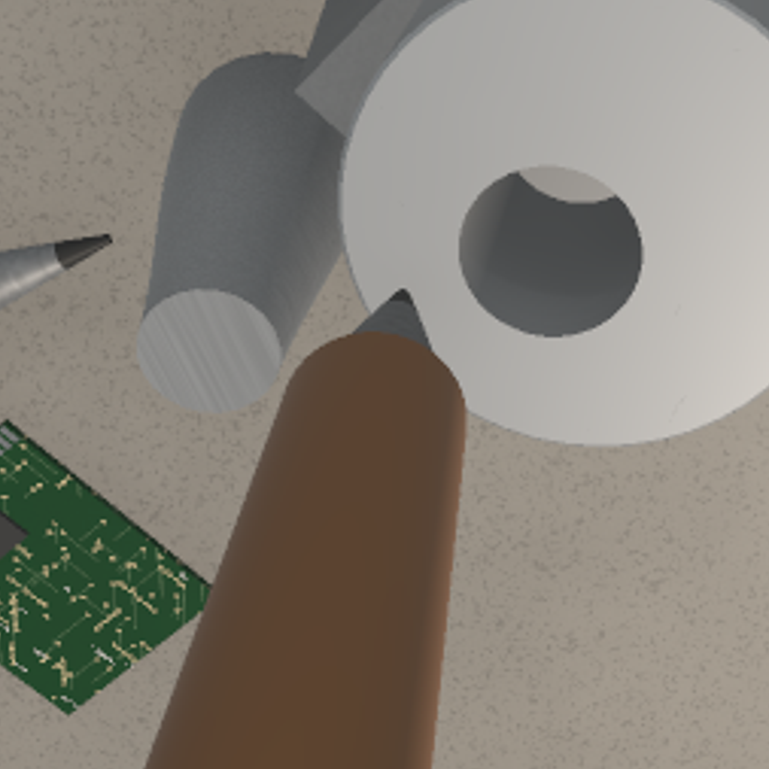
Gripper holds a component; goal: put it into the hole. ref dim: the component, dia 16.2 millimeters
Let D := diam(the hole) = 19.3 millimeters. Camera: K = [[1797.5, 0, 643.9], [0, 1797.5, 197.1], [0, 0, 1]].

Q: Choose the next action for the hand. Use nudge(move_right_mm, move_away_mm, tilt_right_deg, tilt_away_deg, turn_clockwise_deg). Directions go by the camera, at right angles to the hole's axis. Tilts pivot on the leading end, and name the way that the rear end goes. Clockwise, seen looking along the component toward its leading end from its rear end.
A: nudge(13.2, -9.9, -4, 7, 0)
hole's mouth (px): [550, 253]
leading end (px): [402, 296]
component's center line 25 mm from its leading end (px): [382, 382]
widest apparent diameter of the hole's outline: 185 px
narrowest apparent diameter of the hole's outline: 169 px
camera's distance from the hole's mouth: 18.8 cm
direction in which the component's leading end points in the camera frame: [-0.06, -0.26, 0.96]
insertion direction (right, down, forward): [0.04, -0.35, 0.94]
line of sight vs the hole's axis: 23°

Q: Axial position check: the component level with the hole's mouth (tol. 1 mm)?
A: yes
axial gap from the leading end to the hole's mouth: 0.3 mm
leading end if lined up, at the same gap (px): [550, 253]
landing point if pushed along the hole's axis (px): [403, 295]
